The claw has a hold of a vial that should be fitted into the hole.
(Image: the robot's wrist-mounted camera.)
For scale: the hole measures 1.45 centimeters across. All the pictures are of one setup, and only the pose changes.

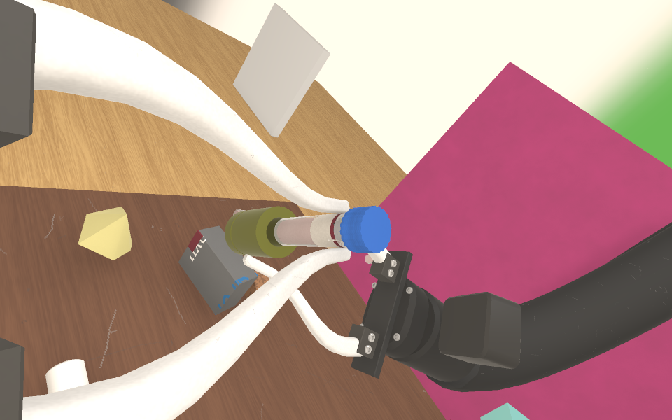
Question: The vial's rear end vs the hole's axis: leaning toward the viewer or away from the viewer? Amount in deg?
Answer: 0°
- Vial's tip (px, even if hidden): (285, 231)
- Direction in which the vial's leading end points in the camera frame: [-0.68, 0.07, 0.73]

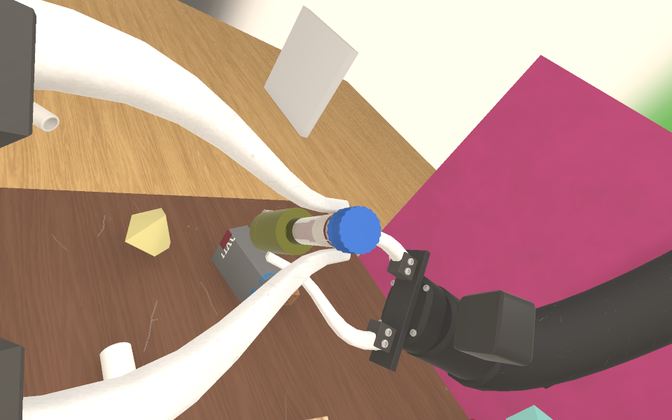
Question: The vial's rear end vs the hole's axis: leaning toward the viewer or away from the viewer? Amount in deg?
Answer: Toward, 12°
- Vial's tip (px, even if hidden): (304, 231)
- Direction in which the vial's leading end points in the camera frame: [-0.43, 0.07, 0.90]

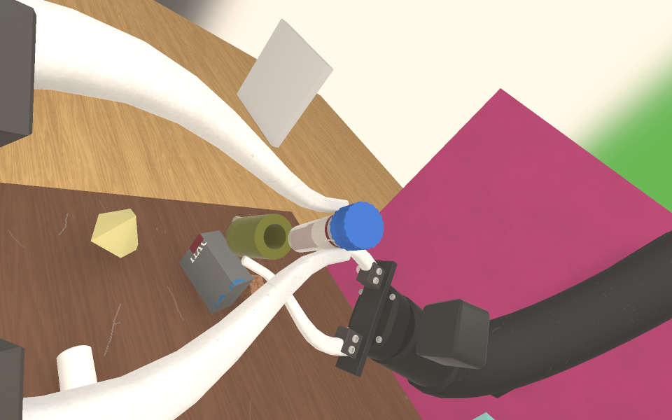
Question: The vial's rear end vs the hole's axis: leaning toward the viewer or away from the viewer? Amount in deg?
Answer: Toward, 14°
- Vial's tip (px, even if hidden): (299, 238)
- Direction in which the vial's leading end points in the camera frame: [-0.49, 0.16, 0.86]

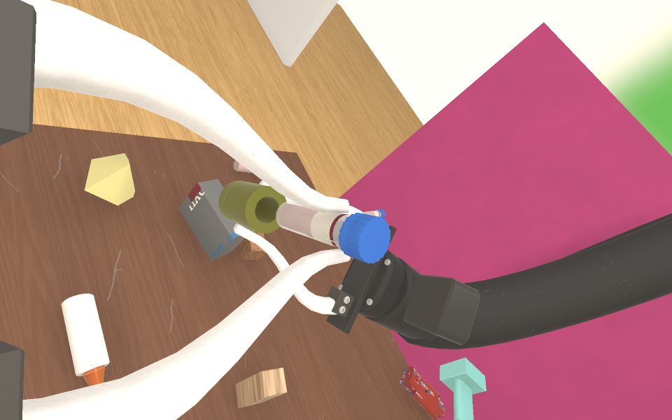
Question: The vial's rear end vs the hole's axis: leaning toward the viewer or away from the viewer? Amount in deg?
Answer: Toward, 1°
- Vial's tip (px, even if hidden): (287, 214)
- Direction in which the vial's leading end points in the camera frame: [-0.65, -0.14, 0.74]

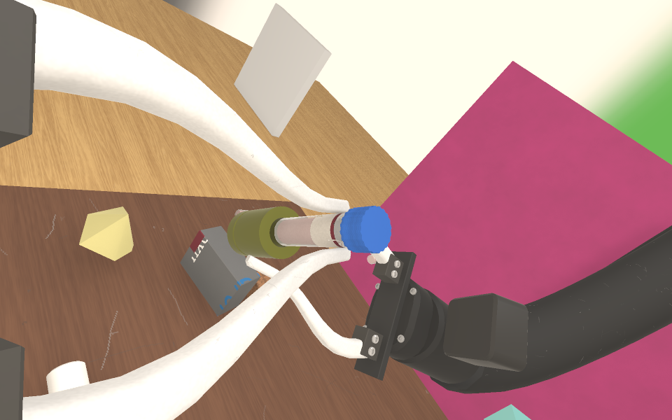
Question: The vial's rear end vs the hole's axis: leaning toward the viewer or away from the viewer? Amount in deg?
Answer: 0°
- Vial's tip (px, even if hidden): (285, 231)
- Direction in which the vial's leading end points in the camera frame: [-0.68, 0.07, 0.73]

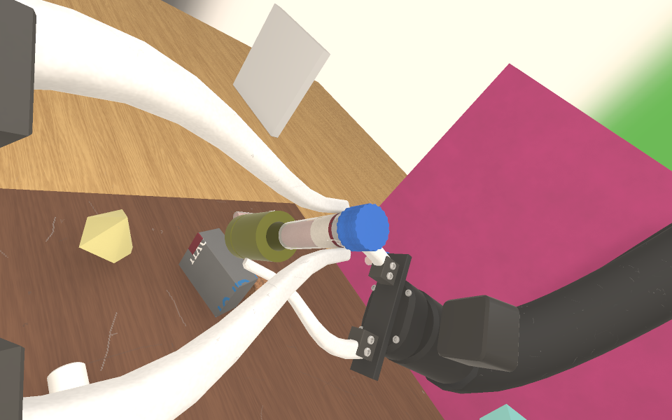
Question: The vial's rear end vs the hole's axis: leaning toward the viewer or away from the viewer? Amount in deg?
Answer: Toward, 4°
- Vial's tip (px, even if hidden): (289, 235)
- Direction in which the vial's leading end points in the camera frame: [-0.62, 0.11, 0.78]

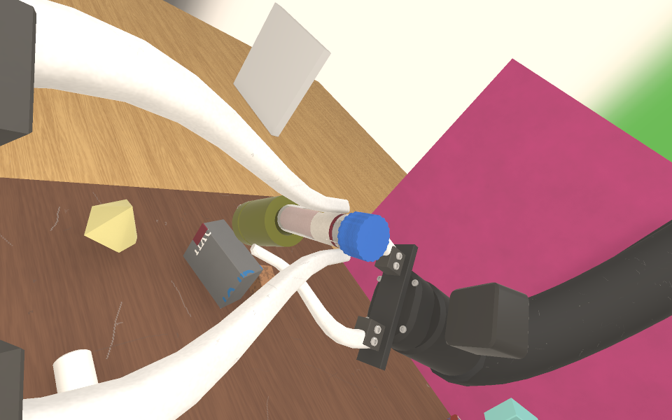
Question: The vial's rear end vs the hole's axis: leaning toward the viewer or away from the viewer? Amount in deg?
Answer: Toward, 4°
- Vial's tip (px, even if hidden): (288, 217)
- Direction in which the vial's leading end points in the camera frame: [-0.63, -0.11, 0.77]

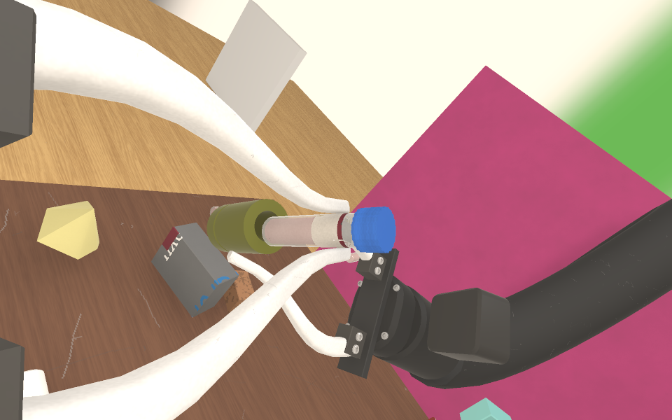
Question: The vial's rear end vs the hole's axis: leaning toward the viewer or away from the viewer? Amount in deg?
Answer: Away, 9°
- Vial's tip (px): (271, 231)
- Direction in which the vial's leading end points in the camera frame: [-0.83, 0.05, 0.55]
